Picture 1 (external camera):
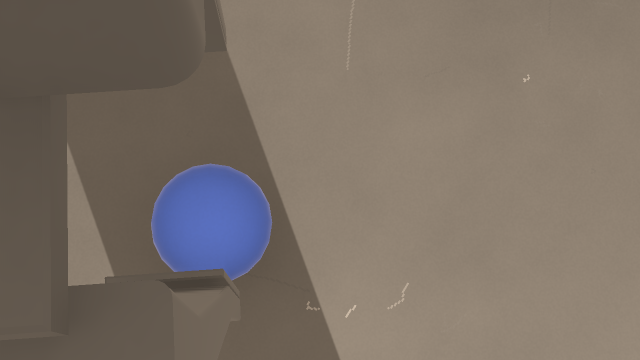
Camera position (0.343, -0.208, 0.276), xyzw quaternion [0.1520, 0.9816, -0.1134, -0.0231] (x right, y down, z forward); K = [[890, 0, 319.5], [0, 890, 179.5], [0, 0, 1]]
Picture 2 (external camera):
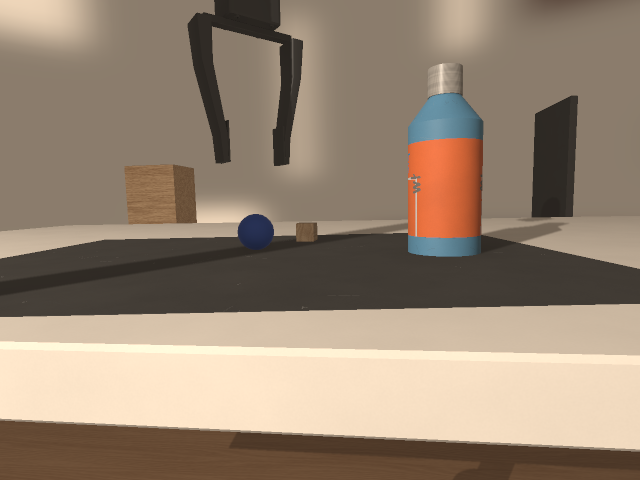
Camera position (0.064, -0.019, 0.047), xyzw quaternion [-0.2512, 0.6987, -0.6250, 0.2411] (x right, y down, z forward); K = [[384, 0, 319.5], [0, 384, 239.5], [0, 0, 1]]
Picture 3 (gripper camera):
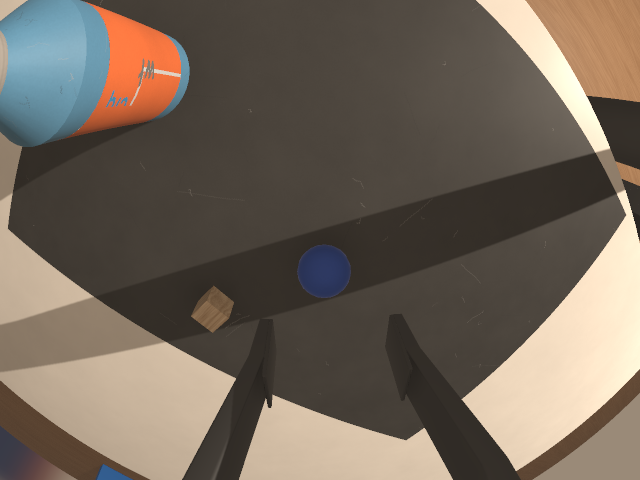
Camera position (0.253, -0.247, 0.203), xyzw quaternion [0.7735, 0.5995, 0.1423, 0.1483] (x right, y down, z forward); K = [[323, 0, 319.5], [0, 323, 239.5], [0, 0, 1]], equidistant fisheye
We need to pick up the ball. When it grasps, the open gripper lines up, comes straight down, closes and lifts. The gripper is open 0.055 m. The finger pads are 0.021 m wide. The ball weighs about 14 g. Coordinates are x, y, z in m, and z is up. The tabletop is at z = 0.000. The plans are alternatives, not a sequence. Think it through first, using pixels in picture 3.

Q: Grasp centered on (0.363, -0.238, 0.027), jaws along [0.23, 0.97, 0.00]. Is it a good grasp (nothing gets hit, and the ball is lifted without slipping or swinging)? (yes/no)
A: Open fingertips: (320, 279) and (404, 276)
Their height above the table: 0.027 m
Way in: a finger hits the ball at (320, 284).
Answer: no

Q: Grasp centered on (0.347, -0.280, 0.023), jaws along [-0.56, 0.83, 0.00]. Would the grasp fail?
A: Open fingertips: (267, 296) and (322, 239)
Their height above the table: 0.023 m
Way in: clear.
The fingers overlap it by 0.011 m from their tips.
They meet a corner or a slope.
That's too steep for friction to hold.
Answer: Yes
